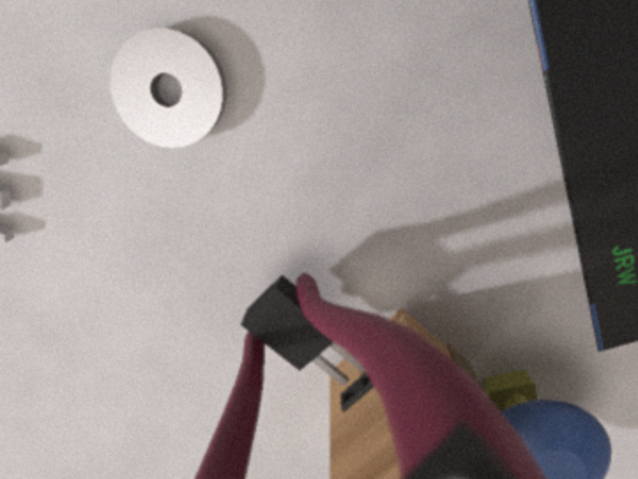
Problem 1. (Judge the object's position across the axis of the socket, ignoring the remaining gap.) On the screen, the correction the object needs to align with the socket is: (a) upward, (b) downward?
(b) downward

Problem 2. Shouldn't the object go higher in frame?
No

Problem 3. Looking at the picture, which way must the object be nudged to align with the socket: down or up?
Down

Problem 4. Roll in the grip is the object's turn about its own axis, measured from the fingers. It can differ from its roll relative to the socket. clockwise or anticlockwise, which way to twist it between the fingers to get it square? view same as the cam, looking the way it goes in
anticlockwise

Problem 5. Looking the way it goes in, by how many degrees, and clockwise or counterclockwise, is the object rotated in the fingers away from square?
It's rotated 16° clockwise away from square.

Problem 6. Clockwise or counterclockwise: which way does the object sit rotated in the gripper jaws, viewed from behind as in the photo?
Clockwise

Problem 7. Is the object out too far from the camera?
Yes
